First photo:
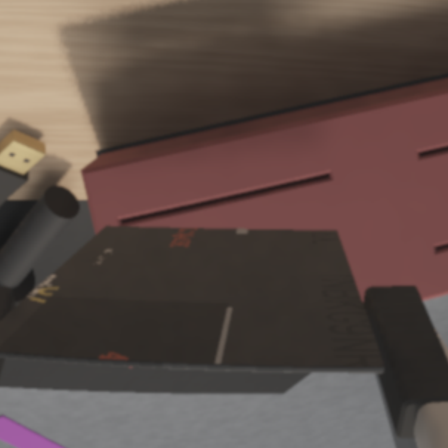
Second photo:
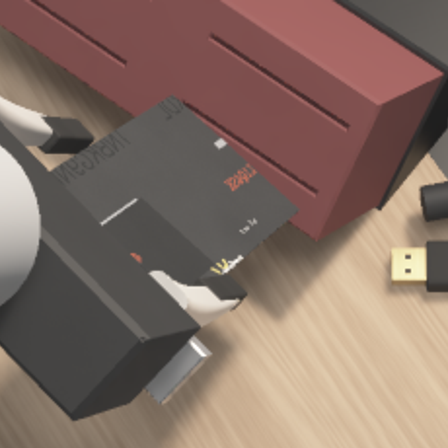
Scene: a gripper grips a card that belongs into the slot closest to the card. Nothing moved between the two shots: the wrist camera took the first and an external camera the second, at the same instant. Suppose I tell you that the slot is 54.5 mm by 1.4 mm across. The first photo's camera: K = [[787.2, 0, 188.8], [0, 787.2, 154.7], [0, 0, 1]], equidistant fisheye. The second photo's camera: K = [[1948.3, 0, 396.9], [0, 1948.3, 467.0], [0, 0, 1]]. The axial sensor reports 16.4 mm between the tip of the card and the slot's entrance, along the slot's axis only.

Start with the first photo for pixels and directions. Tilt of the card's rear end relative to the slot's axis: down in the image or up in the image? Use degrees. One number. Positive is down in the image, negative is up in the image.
1
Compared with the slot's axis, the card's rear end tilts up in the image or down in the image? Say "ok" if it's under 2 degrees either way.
ok
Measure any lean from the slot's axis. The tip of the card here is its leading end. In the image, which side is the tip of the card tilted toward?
Right
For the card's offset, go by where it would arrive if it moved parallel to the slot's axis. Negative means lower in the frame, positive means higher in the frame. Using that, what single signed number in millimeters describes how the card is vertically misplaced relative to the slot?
-4.9 mm
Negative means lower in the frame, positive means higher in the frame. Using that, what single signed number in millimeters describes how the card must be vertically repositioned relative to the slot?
+4.9 mm
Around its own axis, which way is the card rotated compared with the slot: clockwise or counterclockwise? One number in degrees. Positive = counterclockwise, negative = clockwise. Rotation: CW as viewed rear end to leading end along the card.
-13
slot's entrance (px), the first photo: (225, 199)
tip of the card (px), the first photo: (220, 230)
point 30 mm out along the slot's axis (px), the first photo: (231, 218)
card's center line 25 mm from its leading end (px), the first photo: (211, 254)
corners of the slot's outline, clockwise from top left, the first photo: (123, 218), (326, 173), (327, 179), (124, 223)
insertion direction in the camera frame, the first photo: [0.00, -0.08, 1.00]
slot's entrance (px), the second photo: (248, 147)
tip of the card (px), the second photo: (235, 152)
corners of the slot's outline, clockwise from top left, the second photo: (185, 102), (313, 189), (312, 193), (183, 106)
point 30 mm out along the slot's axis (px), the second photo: (202, 169)
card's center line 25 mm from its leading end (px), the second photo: (203, 176)
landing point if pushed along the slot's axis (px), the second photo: (260, 141)
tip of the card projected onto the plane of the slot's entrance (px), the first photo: (217, 218)
